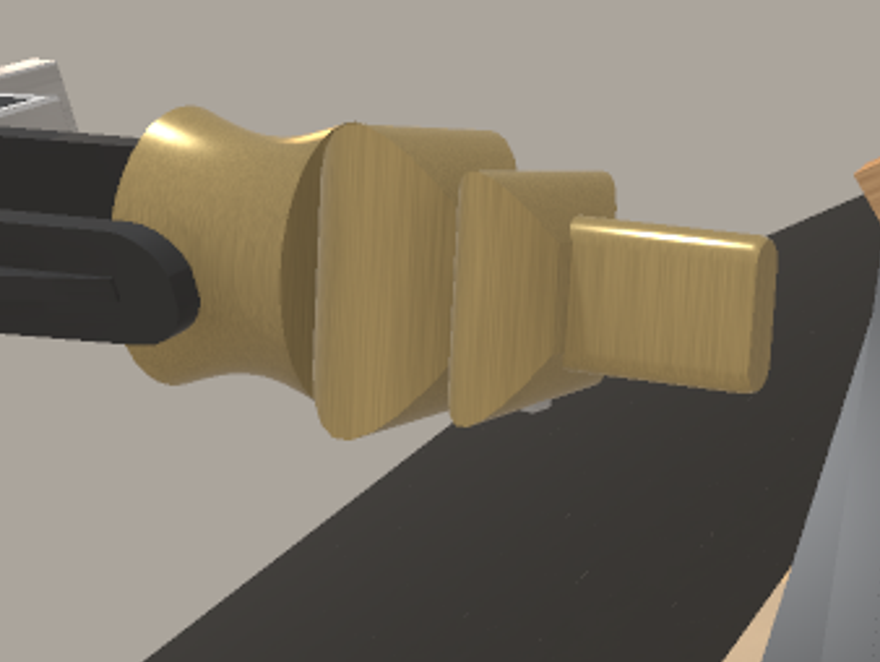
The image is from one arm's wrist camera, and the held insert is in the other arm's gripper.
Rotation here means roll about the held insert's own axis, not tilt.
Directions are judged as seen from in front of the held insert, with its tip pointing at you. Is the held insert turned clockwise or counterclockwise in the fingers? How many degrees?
19 deg clockwise

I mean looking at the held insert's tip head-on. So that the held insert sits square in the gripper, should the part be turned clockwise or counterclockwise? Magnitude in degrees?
19 deg counterclockwise

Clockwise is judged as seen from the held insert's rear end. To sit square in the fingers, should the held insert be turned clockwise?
yes
